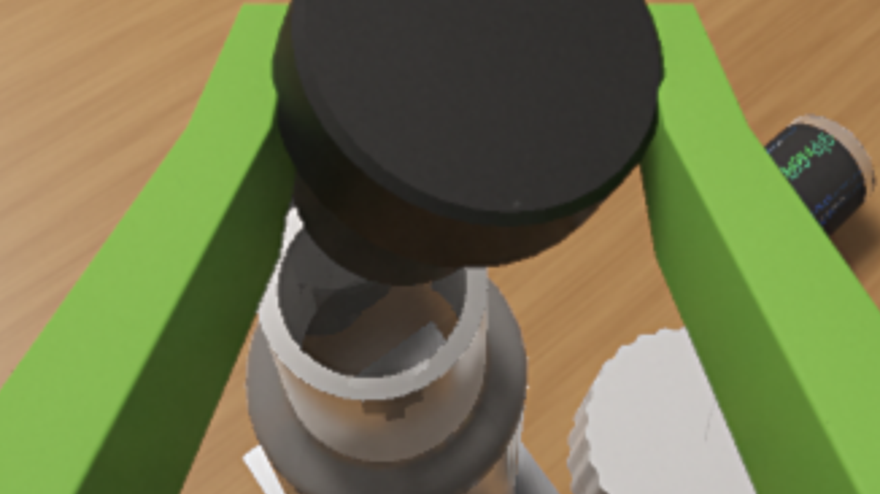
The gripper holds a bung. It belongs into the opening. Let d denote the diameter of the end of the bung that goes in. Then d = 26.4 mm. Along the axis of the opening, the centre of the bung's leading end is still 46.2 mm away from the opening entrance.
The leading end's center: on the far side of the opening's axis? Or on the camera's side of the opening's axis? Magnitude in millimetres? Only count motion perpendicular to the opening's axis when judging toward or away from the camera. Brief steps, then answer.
Leading end at [396, 181], opening at [372, 282]
Gap along the axis ≈ 46.2 mm
Pushed straight in, it lands at [409, 311]
Its miss has a component of 34.1 px towards the camera
Scale that way ≈ 6.86 px/mm
Offset = 34.1 / 6.86 = 5.0 mm
So: Camera's side, 5.0 mm
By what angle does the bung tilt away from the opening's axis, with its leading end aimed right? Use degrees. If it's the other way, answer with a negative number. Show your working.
Leading end at [396, 181]
30 mm back along its center line: [470, 63]
If it were straight, that would be at [383, 58]
The difference has a component of 85.5 px right
At about 10.3 px/mm, that's 85.5 / 10.3 = 8.3 mm
Its back end leans asin(8.3 / 30) = 16° that way, so its leading end points left
So: -16
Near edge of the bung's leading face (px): [409, 285]
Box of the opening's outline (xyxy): [277, 193, 467, 378]
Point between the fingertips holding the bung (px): [468, 66]
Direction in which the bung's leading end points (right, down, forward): [-0.28, 0.52, 0.81]
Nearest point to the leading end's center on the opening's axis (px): [350, 147]
